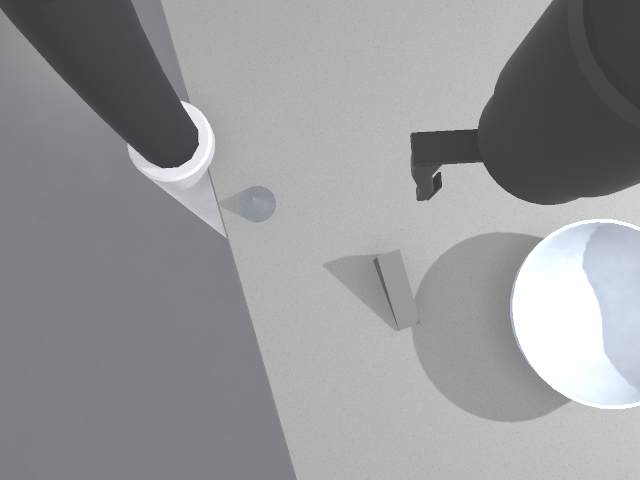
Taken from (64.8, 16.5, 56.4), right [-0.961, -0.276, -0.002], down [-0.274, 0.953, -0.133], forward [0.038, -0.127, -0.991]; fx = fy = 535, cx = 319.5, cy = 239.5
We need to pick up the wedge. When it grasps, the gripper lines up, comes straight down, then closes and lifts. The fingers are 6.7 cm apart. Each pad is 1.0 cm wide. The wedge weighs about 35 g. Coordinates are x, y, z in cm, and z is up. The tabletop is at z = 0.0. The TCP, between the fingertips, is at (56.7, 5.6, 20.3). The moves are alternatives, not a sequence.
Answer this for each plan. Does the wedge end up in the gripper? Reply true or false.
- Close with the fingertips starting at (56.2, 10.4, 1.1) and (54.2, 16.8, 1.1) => false
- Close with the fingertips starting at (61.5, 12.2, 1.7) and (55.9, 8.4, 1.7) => true
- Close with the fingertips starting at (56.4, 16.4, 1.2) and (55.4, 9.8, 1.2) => false
